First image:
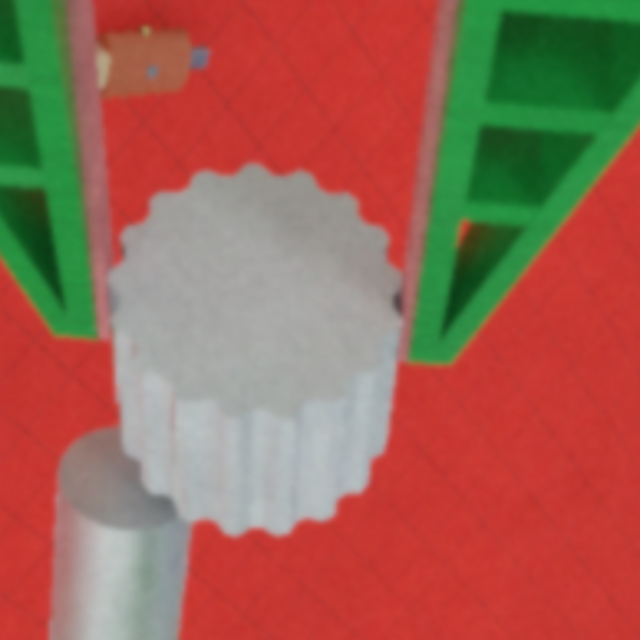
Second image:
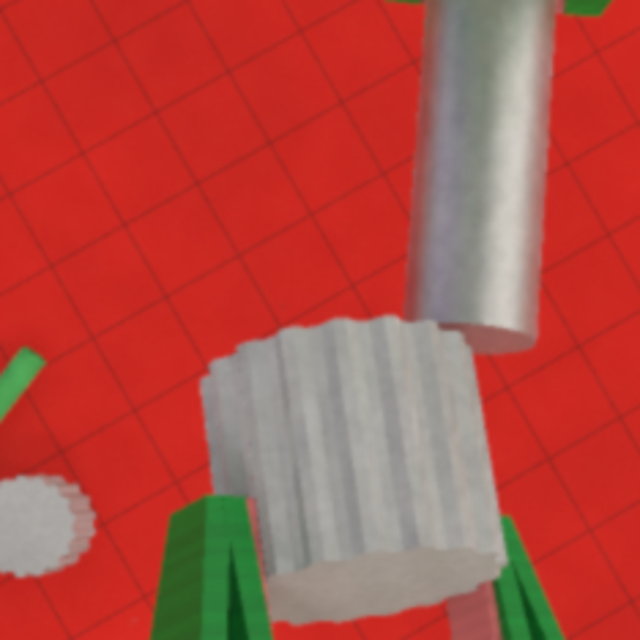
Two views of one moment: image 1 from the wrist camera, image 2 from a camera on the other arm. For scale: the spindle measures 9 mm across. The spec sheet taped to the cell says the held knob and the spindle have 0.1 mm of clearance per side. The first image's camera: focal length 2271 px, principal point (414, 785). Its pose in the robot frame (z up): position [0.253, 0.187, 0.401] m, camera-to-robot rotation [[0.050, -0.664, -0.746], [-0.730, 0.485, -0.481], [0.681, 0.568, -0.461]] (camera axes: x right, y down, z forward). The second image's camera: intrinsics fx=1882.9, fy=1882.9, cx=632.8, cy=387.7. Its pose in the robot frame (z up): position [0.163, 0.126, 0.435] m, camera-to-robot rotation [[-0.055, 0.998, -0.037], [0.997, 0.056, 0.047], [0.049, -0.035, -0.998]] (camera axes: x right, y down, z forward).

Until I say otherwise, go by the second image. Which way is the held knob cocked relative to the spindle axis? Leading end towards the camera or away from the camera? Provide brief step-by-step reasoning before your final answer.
If it were straight, the held knob would be seen about 78° from end-on
It's seen about 70° from end-on
Its back end leans 78 - 70 = 8° towards the camera, so its leading end points away from the camera
Answer: Away
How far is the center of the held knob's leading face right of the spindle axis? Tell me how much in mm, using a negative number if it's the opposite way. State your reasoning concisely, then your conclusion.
Leading end at (337, 368), spindle at (469, 338)
Gap along the axis ≈ 3.0 mm
Pushed straight on, it lands at (341, 323)
Its miss has a component of 128.9 px left
Scale that way ≈ 15.3 px/mm
Offset = 128.9 / 15.3 = 8.4 mm
Answer: -8.4
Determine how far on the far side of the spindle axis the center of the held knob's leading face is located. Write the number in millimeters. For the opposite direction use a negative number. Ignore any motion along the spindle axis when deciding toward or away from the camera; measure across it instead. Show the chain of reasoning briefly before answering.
The second image: leading end at (337, 368), spindle at (469, 338)
The first image: leading end at (254, 415), spindle at (128, 477)
Let g be the gap along the axis, d the offset away from the second image's camera, and s the offset to the right in the second image
s ≈ -8.4 mm
In the second image it looks 2.5 mm out along the axis: 0.97 g + 0.22 d + 0.01 s = 2.5
In the first image it looks 7.7 mm across the axis (right is positive): -0.61 d - 0.79 s = 7.7
Solving: g = 3.1 mm, d = -1.7 mm
Answer: -1.7
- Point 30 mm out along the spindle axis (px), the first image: (161, 102)
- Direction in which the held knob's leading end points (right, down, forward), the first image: [-0.08, 0.35, 0.93]
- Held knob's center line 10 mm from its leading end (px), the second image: (359, 515)
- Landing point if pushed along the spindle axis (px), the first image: (249, 447)
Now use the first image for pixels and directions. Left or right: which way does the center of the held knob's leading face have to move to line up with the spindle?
Left
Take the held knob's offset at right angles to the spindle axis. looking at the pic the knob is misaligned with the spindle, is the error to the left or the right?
to the right
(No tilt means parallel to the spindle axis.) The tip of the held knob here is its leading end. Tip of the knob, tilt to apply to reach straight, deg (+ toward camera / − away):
14°
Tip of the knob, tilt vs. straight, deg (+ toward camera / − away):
-14°
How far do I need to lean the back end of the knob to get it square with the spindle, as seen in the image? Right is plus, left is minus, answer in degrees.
4°
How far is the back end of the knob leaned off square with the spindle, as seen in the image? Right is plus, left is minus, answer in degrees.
-4°
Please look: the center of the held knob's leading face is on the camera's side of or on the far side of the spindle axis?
Far side
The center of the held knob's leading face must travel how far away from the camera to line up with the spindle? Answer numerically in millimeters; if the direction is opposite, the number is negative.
-4.1
